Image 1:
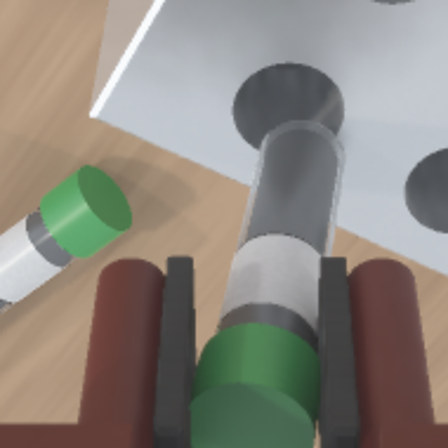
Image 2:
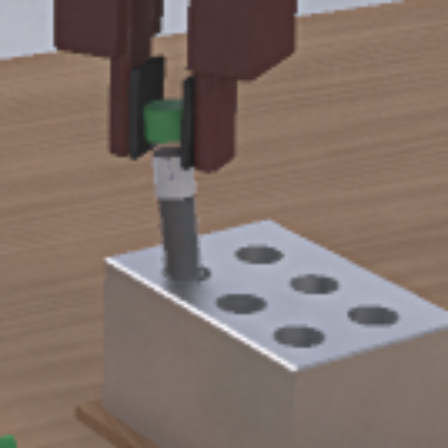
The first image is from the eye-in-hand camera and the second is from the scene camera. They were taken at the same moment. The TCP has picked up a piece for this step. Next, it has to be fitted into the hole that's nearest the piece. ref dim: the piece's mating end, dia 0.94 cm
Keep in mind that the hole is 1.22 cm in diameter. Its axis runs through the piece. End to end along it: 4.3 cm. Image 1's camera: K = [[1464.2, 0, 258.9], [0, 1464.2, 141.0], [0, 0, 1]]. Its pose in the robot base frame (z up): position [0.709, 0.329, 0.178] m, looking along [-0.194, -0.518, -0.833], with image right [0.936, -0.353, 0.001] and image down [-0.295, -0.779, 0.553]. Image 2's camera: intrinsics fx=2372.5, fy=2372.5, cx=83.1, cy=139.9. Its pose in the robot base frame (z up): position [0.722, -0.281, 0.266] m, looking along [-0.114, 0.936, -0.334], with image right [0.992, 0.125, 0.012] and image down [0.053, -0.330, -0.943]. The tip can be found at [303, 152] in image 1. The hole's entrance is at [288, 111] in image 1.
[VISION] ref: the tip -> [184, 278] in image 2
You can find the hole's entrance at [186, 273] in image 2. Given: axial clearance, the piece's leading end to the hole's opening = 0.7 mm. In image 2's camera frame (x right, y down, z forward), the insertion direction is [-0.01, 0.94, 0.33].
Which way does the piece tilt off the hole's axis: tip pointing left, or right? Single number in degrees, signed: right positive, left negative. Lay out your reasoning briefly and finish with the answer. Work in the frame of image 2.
Tip at [184, 278]
30 mm back along its center line: [172, 158]
If it were straight, that would be at [187, 160]
The difference has a component of 15.1 px left
At about 4.24 px/mm, that's 15.1 / 4.24 = 3.6 mm
Its back end leans asin(3.6 / 30) = 7° that way, so its tip points right
Final answer: 7
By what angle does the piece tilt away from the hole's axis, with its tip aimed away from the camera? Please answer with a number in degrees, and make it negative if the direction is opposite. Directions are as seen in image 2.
-3
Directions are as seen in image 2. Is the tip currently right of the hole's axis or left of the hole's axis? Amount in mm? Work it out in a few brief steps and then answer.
Tip at [184, 278], hole at [186, 273]
Gap along the axis ≈ 0.7 mm
Pushed straight in, it lands at [184, 281]
Its miss has a component of 2.4 px left
Scale that way ≈ 4.16 px/mm
Offset = 2.4 / 4.16 = 0.6 mm
Final answer: Left, 0.6 mm
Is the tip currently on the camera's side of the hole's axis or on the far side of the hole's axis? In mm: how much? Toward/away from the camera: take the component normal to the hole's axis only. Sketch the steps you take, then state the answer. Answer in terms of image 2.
Image 2: tip at [184, 278], hole at [186, 273]
Image 1: tip at [303, 152], hole at [288, 111]
Let g be the gap along the axis, d the offset away from image 2's camera, and s the offset to the right in image 2
s ≈ -0.6 mm
In image 2 it looks -1.3 mm out along the axis: 0.92 g + 0.39 d = -1.3
In image 1 it looks 4.6 mm out along the axis: 0.54 g - 0.78 d - 0.33 s = 4.6
Solving: g = 0.8 mm, d = -5.1 mm
Final answer: Camera's side, 5.1 mm
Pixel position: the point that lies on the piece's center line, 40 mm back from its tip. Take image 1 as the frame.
[254, 405]
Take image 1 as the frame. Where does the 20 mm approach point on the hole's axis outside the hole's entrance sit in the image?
[292, 221]
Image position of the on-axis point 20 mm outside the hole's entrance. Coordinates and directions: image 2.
[188, 195]
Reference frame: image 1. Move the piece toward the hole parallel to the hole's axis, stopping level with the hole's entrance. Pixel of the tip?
[303, 149]
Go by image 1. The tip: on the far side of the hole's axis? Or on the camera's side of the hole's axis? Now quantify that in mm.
Far side, 5.0 mm
